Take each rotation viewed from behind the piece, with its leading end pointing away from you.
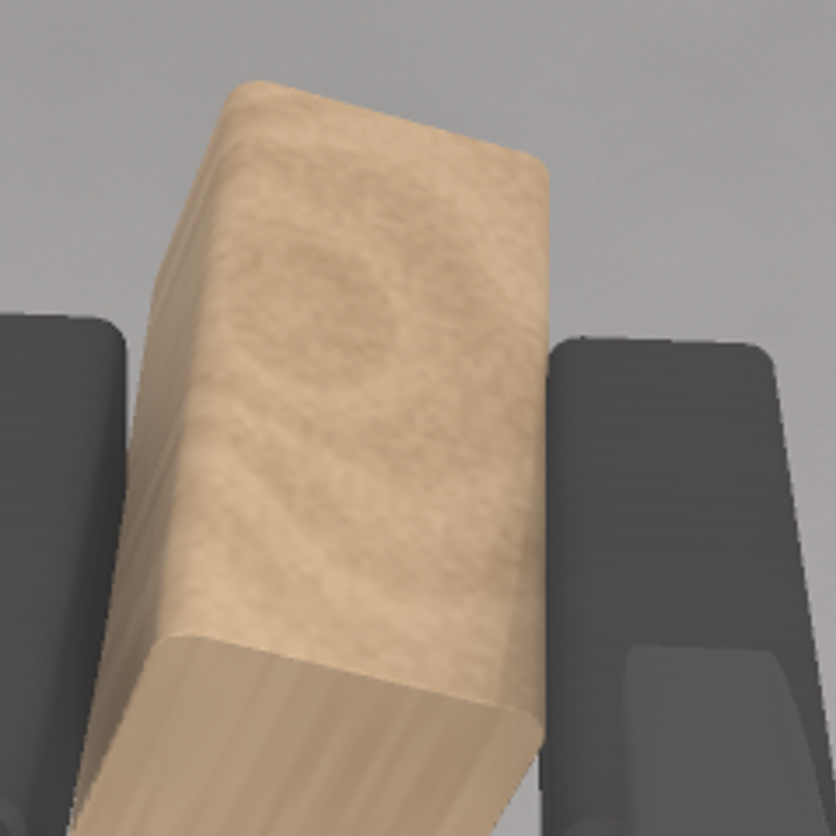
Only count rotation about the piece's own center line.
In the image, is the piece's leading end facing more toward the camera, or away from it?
Away
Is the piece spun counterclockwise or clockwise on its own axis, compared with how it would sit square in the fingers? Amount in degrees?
17° clockwise
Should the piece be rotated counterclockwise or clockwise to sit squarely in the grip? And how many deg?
17° counterclockwise
